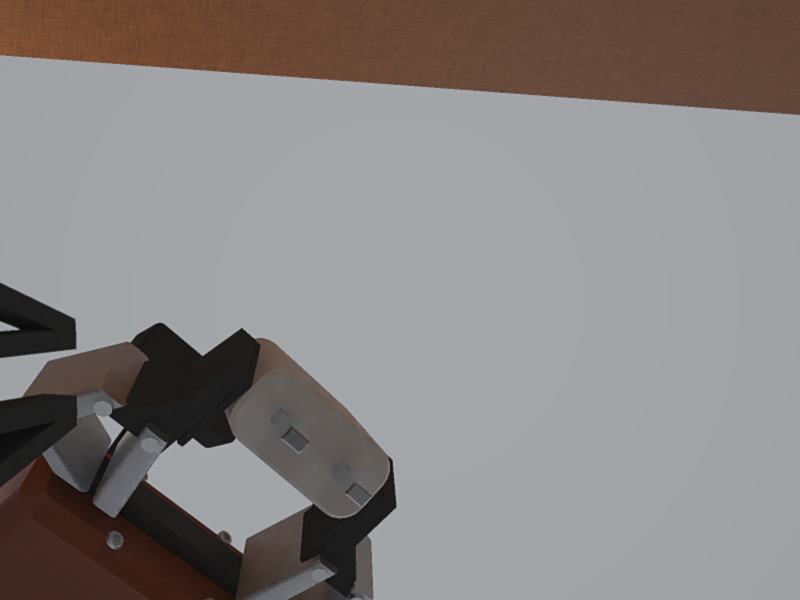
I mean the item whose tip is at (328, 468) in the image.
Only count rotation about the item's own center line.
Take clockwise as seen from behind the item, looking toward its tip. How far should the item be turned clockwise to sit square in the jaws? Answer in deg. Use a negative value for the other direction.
1
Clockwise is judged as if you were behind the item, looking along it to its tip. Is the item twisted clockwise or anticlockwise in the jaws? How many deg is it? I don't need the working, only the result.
Anticlockwise, 1°
